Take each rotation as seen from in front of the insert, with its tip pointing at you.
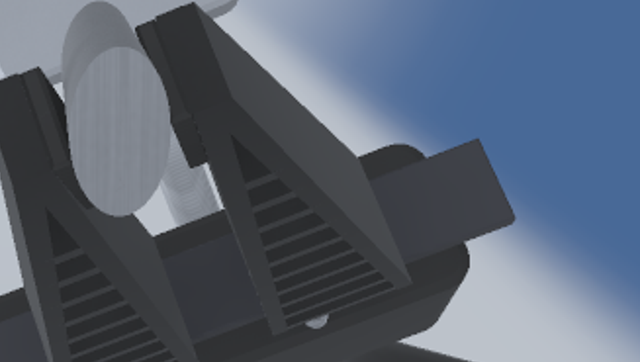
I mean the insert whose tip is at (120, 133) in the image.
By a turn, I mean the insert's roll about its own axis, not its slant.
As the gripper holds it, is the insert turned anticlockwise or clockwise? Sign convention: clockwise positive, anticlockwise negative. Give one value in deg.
22
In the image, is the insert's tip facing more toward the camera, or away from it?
toward
